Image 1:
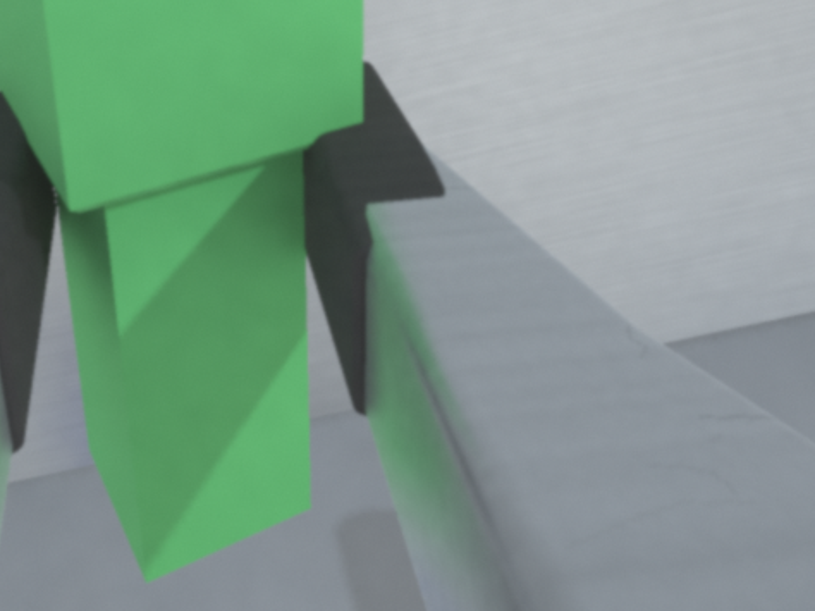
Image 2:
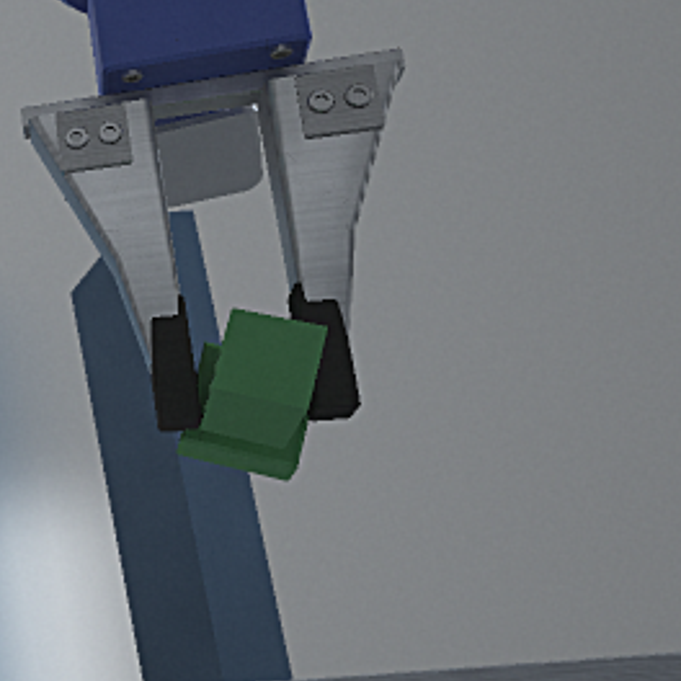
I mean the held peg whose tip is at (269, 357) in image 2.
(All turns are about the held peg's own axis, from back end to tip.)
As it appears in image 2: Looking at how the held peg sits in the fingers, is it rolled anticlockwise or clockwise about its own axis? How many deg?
clockwise, 20°
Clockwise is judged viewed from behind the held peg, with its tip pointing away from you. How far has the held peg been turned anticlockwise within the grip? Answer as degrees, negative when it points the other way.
+20
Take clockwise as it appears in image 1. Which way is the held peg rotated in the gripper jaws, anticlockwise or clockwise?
anticlockwise
